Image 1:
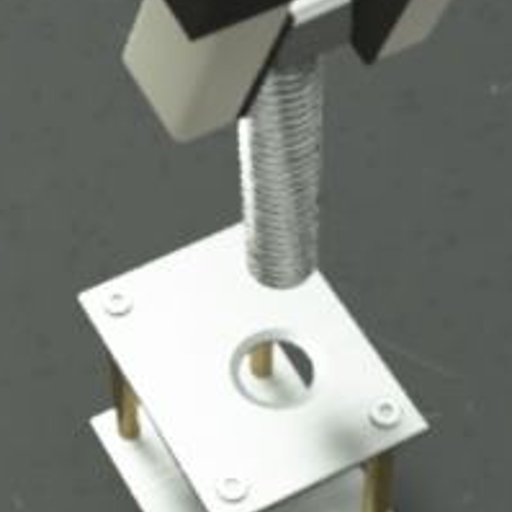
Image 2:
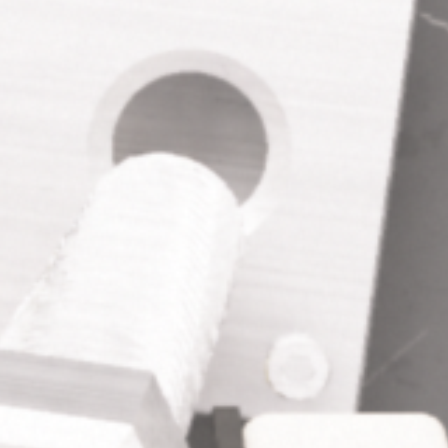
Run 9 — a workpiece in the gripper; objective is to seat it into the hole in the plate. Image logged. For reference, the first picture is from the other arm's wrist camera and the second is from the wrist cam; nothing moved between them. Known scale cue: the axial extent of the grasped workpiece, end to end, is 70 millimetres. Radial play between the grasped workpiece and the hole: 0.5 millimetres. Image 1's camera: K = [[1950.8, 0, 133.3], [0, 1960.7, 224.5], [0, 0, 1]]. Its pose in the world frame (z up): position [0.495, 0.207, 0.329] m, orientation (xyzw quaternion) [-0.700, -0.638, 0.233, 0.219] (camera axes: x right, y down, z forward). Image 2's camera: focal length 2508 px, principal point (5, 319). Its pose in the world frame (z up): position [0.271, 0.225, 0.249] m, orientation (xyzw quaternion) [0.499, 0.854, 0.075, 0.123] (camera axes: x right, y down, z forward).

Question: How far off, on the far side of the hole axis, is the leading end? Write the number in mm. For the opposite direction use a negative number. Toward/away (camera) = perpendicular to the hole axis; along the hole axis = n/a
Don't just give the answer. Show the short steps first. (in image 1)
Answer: Leading end at (281, 261), hole at (277, 368)
Gap along the axis ≈ 31.2 mm
Pushed straight in, it lands at (278, 368)
Its miss has a component of 0.4 px away from the camera
Scale that way ≈ 4.88 px/mm
Offset = 0.4 / 4.88 = 0.1 mm
Answer: 0.1
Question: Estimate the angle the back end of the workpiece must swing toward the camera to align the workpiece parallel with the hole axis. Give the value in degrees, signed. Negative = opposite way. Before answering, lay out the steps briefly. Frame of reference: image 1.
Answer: If it were straight, the workpiece would be seen about 36° from end-on
It's seen about 34° from end-on
Its back end leans 36 - 34 = 2° toward the camera, so its leading end points away from the camera
Answer: -2
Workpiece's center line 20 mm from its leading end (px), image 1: (281, 188)
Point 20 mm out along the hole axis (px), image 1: (279, 301)
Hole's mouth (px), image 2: (188, 150)
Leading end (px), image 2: (163, 233)
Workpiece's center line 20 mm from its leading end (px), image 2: (128, 310)
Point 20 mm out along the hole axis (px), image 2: (171, 200)
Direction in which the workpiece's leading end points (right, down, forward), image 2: [0.17, -0.27, 0.95]
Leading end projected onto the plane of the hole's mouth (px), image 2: (191, 151)
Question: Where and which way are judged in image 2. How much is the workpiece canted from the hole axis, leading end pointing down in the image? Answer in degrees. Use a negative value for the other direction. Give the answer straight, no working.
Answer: -1
